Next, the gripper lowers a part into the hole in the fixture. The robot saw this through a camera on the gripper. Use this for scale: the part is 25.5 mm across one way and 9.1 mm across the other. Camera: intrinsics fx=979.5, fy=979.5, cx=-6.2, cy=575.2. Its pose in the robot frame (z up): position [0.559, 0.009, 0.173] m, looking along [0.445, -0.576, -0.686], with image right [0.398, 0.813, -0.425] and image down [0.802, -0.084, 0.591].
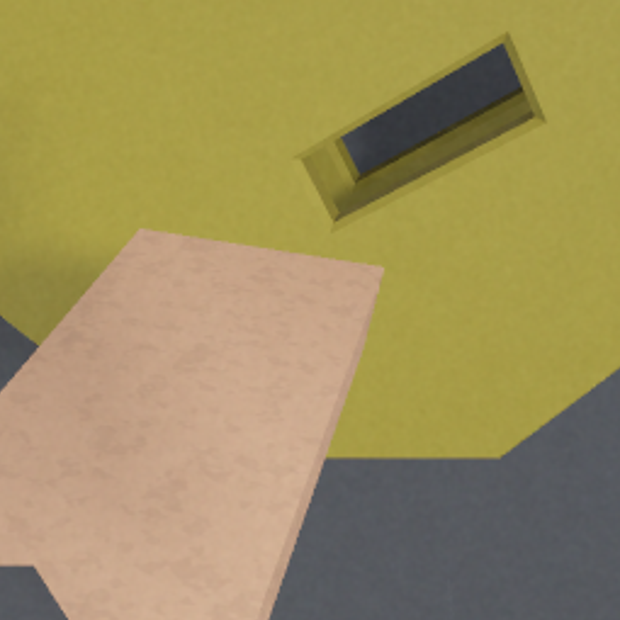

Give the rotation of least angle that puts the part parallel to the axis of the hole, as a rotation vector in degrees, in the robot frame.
[0, -1, 0]
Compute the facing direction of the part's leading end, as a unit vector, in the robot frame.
[-0.02, 0.00, -1.00]
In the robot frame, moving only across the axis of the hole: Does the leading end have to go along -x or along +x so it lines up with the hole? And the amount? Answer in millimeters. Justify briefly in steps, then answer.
Move right ≈ 8.0 mm, along [0.68, 0.74, 0.00]
Move farther from the camera ≈ -8.1 mm, along [0.74, -0.68, 0.00]
x: 8.0 × 0.68 + -8.1 × 0.74 = -0.6 mm
Final answer: -x, 0.6 mm
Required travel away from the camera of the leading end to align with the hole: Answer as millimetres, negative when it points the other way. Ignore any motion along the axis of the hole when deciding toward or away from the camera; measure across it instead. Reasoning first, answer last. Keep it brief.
Leading end at [250, 288], hole at [410, 142]
Gap along the axis ≈ 39.3 mm
Pushed straight in, it lands at [322, 174]
Its miss has a component of 67.3 px farther from the camera
Scale that way ≈ 8.3 px/mm
Offset = 67.3 / 8.3 = 8.1 mm
Final answer: -8.1
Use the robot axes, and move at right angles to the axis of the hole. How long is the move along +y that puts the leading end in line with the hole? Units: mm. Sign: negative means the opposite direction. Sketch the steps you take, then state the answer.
Move right ≈ 8.0 mm, along [0.68, 0.74, 0.00]
Move farther from the camera ≈ -8.1 mm, along [0.74, -0.68, 0.00]
y: 8.0 × 0.74 + -8.1 × -0.68 = 11.4 mm
Final answer: 11.4
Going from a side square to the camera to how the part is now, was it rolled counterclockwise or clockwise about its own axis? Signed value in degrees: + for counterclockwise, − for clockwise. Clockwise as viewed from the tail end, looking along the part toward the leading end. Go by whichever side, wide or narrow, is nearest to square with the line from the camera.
19
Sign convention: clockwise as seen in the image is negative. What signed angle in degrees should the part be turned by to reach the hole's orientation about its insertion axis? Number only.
38
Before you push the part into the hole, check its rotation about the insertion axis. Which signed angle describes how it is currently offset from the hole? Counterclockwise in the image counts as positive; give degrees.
-38°
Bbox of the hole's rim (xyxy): [299, 44, 534, 225]
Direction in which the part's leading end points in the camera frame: [0.41, -0.61, 0.68]
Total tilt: 1°
